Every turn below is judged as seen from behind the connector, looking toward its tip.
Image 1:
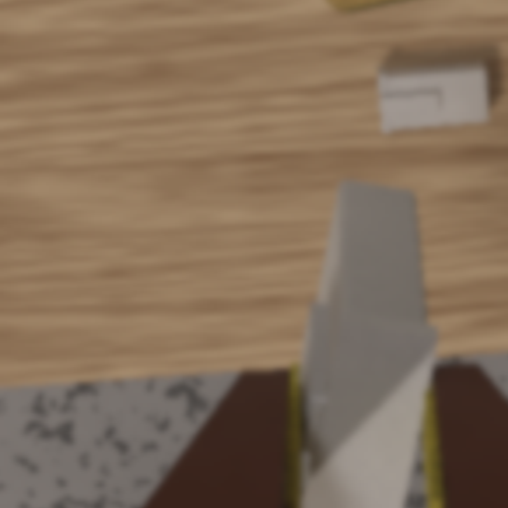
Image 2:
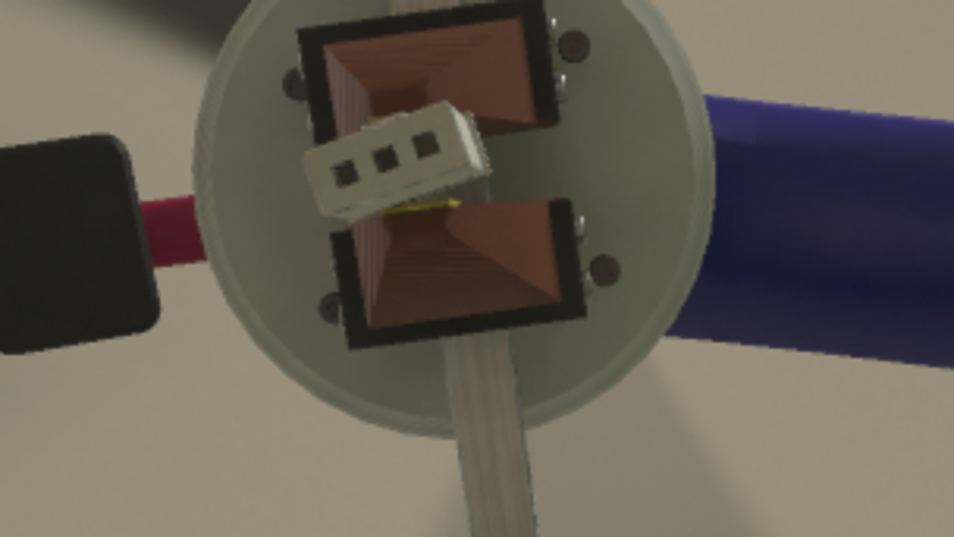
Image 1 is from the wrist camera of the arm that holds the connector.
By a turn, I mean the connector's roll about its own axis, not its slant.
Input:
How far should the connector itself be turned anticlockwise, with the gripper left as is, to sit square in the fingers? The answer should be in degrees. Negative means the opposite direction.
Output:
11.8
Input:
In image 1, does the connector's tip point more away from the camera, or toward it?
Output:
Away
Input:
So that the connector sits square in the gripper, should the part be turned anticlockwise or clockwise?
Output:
Anticlockwise
